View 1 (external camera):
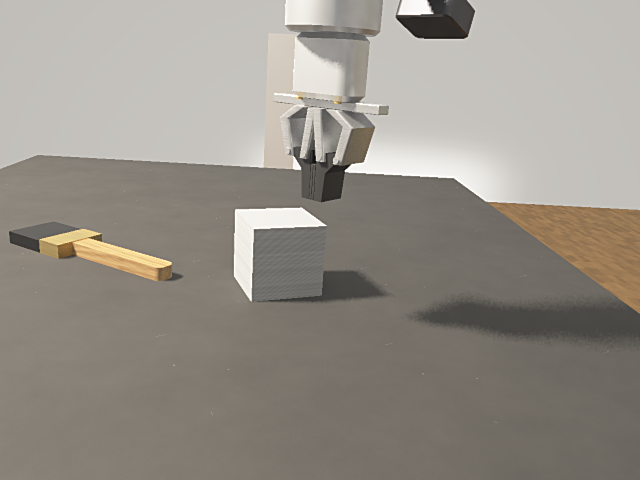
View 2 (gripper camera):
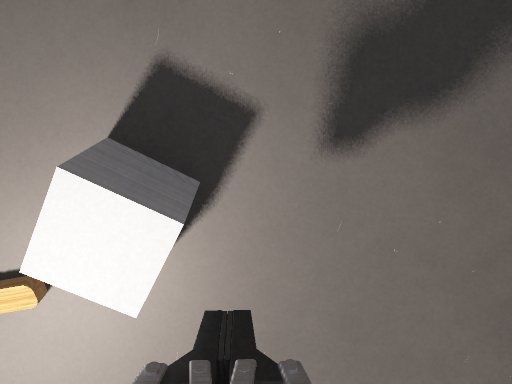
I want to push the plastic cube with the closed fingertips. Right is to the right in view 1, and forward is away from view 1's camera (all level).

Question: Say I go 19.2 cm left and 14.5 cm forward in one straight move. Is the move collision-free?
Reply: Yes
